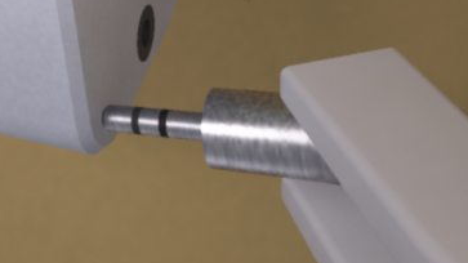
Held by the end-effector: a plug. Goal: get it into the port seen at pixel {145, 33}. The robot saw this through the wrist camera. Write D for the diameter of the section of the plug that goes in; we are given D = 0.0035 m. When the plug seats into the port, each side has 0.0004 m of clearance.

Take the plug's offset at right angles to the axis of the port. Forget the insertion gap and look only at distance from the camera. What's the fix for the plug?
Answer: Move it away from the camera.
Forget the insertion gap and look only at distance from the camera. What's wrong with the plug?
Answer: Too close to the camera.
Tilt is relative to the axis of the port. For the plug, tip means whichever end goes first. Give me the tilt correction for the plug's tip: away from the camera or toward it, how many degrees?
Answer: Toward the camera, 6°
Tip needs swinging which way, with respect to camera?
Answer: Toward the camera.
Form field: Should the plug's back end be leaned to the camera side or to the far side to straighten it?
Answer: The back end should be leaned 6° to the far side.
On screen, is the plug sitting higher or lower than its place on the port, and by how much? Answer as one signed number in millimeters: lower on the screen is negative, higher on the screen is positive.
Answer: -12.6 mm
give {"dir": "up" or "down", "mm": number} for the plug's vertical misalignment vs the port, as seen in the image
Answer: {"dir": "down", "mm": 12.6}
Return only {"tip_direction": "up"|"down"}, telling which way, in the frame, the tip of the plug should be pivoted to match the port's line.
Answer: {"tip_direction": "up"}
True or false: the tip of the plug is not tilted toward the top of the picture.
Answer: True
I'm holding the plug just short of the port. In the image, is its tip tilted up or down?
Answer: Down
